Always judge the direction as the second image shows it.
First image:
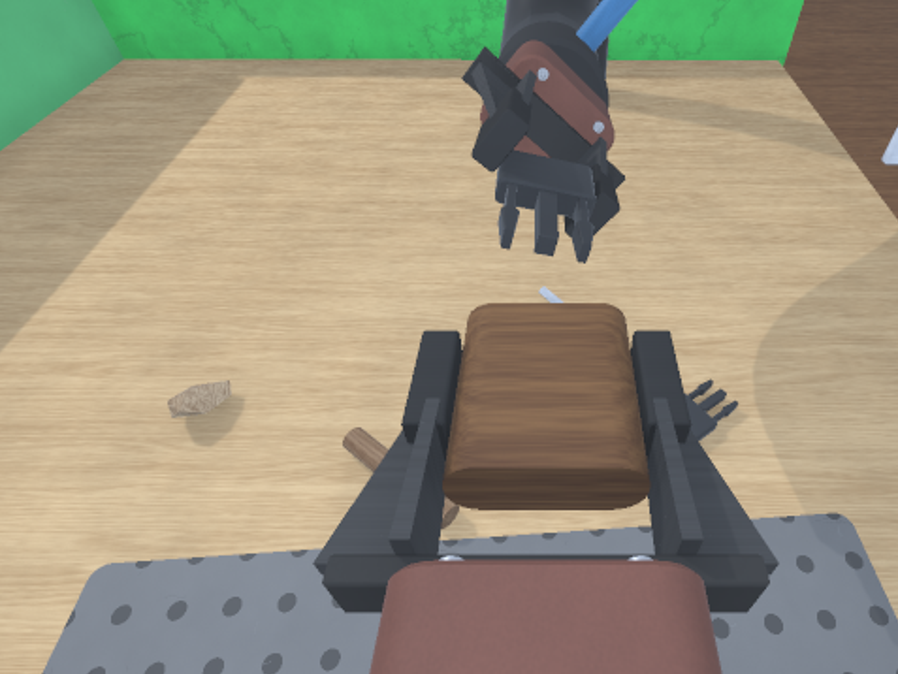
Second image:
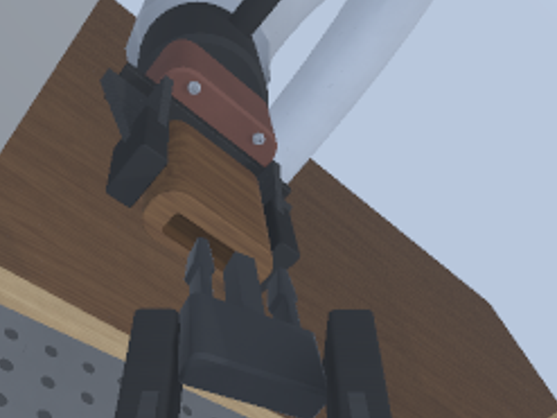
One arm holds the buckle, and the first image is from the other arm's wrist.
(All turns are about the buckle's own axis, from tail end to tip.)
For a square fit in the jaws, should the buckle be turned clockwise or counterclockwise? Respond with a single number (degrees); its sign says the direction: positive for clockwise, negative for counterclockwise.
-28
